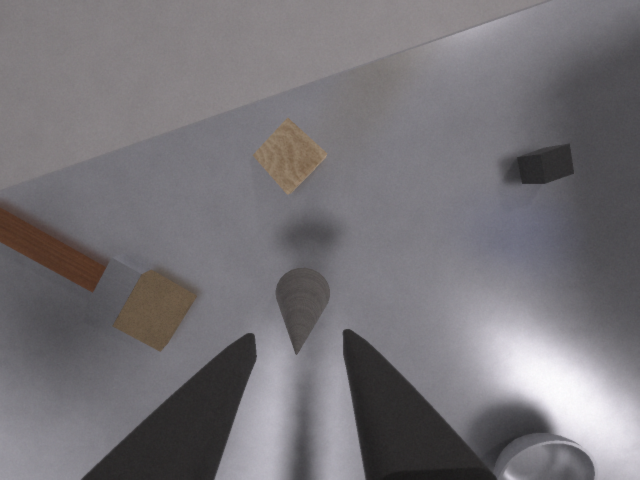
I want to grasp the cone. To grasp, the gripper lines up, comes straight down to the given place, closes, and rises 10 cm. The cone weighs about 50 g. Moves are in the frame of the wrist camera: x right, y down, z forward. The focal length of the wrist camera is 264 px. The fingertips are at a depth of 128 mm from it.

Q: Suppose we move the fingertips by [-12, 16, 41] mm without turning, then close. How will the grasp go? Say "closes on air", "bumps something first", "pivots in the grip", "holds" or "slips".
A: holds
